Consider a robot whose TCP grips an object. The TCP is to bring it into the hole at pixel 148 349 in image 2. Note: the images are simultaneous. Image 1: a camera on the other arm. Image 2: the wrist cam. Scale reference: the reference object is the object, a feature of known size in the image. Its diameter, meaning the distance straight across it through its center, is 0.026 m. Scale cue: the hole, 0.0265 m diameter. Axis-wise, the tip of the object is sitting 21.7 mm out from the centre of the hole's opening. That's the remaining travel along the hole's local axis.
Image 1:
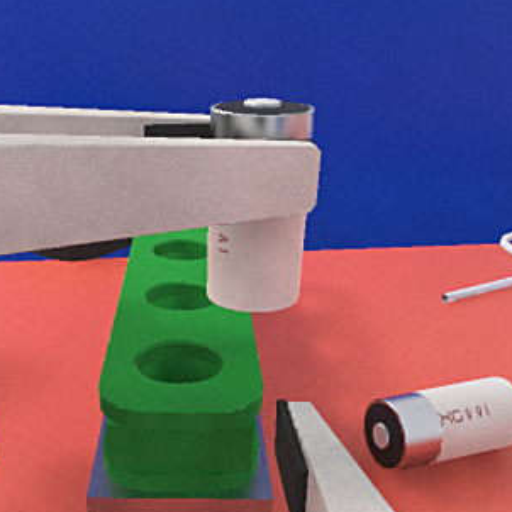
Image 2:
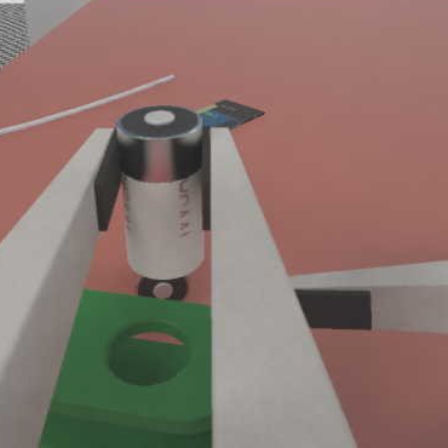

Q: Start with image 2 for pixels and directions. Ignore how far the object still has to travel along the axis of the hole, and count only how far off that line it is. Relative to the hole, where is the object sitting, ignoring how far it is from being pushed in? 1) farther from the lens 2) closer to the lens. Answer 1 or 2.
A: 1
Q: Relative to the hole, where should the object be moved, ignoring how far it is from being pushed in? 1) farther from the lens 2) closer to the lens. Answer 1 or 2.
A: 2
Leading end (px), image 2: [166, 255]
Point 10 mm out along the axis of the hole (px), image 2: [147, 325]
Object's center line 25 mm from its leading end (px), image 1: [257, 207]
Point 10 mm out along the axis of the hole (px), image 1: [179, 330]
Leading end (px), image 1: [252, 295]
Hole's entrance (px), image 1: [179, 360]
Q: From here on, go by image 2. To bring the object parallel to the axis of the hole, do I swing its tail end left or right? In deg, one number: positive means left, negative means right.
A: -1
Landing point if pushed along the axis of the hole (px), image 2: [168, 305]
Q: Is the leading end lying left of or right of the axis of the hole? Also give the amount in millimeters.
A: 7.2 mm right
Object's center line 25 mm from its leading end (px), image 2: [163, 191]
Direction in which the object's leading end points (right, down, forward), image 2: [0.01, 0.92, 0.40]
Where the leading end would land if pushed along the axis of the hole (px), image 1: [248, 362]
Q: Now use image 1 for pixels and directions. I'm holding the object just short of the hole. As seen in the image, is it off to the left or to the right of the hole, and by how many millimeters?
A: To the right, 20.8 mm
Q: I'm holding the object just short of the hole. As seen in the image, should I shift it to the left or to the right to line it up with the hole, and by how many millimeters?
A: To the left, 20.8 mm
